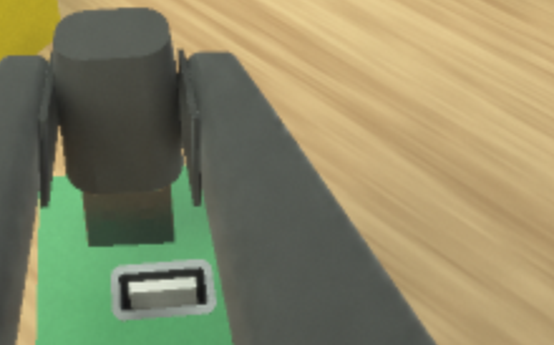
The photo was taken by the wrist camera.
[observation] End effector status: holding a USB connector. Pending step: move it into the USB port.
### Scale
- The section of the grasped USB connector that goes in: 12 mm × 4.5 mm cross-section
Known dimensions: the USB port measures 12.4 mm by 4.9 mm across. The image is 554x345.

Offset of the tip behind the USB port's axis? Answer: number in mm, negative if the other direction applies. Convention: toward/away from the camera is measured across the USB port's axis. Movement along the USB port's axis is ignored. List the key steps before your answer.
Tip at [131, 232], USB port at [162, 289]
Gap along the axis ≈ 10.3 mm
Pushed straight in, it lands at [136, 269]
Its miss has a component of 23.5 px away from the viewer
Scale that way ≈ 7.53 px/mm
Offset = 23.5 / 7.53 = 3.1 mm
Answer: 3.1
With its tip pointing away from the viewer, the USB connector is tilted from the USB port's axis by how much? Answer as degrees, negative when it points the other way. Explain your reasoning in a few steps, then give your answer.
Tip at [131, 232]
30 mm back along its center line: [113, 53]
If it were straight, that would be at [113, 102]
The difference has a component of 54.4 px away from the viewer
At about 7.12 px/mm, that's 54.4 / 7.12 = 7.6 mm
Its top leans asin(7.6 / 30) = 15° that way, so its tip points toward the viewer
Answer: -15
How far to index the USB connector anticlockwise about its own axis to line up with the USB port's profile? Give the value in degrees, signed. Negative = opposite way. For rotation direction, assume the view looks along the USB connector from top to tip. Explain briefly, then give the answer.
Across its tip, its midline runs from [88, 234] to [174, 230]
Matched to the USB port, that would run from [88, 235] to [174, 228]
So it's rolled about 2° clockwise
Answer: 2
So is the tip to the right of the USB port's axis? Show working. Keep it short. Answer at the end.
Tip at [131, 232], USB port at [162, 289]
Gap along the axis ≈ 10.3 mm
Pushed straight in, it lands at [136, 269]
Its miss has a component of 23.3 px to the left
Scale that way ≈ 6.95 px/mm
Offset = 23.3 / 6.95 = 3.4 mm
Answer: No
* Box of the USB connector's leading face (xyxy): [87, 216, 175, 248]
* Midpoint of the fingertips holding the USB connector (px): [118, 86]
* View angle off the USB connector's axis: 42°
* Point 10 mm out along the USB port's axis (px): [158, 253]
